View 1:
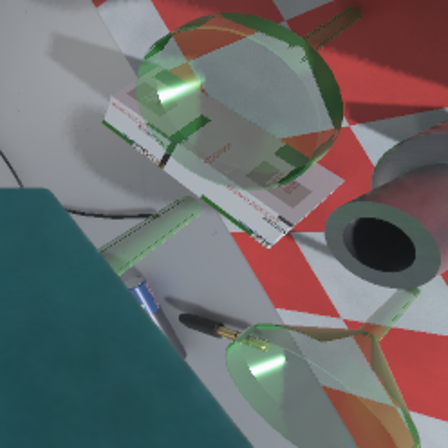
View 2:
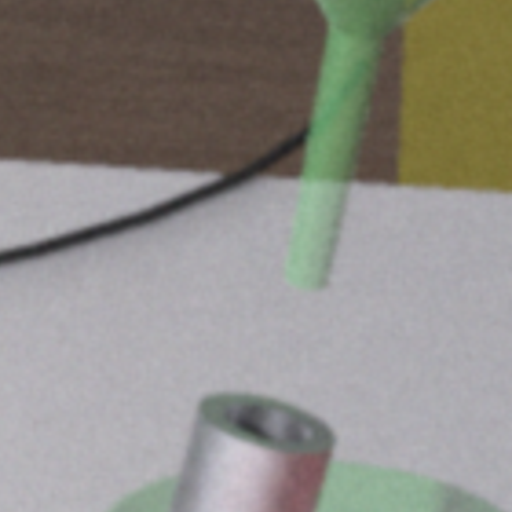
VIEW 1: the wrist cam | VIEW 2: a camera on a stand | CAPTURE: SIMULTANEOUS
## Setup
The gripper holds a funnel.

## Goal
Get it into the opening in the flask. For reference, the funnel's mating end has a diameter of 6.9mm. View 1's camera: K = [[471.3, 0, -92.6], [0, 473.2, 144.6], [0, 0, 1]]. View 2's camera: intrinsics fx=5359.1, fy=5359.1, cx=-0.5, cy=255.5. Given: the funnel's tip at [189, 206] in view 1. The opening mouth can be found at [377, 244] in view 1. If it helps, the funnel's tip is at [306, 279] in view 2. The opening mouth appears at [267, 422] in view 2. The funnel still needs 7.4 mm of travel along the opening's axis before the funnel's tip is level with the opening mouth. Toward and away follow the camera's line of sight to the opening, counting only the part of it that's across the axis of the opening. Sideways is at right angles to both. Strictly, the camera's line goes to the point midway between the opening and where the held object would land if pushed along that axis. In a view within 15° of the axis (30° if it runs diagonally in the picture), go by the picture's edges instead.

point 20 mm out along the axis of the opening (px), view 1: [309, 283]
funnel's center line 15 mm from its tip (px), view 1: [151, 232]
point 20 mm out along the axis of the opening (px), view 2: [310, 268]
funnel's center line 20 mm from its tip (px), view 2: [336, 135]
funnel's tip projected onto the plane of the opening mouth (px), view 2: [291, 334]
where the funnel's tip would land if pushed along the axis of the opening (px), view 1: [211, 196]

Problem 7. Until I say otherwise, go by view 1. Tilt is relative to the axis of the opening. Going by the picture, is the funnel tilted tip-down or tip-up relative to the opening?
tip-up

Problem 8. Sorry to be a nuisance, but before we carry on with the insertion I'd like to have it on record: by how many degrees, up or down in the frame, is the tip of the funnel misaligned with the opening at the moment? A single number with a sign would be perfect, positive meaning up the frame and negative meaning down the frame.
+8°

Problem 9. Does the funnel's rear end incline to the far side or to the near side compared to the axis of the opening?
near side

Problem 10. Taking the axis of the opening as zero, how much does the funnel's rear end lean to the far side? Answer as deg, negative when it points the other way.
-3

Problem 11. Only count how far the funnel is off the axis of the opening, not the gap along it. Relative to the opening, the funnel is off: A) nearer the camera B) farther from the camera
B

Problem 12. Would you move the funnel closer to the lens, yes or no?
Yes

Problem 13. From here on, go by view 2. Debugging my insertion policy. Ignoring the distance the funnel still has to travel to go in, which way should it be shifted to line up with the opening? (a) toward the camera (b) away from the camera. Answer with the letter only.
a

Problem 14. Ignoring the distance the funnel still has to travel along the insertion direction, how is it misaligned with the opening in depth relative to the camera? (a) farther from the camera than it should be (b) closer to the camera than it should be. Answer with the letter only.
a
